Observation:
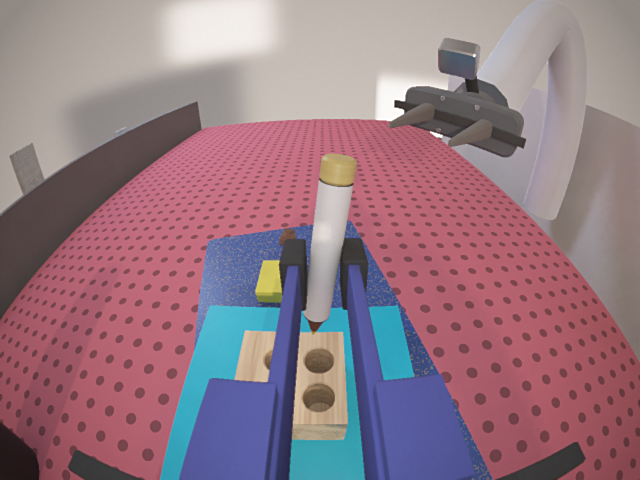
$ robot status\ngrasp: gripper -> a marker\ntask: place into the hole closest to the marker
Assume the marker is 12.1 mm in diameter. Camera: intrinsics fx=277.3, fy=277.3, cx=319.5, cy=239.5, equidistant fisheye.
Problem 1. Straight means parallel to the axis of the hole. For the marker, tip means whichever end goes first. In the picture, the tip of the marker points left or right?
left
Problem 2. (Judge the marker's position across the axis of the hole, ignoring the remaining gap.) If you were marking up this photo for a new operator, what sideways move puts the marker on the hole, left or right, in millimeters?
Right, 2.4 mm
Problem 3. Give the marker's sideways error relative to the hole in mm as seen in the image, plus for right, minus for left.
-2.4 mm
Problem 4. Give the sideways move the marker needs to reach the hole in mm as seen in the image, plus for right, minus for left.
+2.4 mm
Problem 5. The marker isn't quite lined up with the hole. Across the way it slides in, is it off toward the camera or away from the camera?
toward
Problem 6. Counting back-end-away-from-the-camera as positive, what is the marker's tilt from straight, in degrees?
6 degrees
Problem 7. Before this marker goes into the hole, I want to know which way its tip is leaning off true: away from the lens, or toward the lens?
Toward the lens
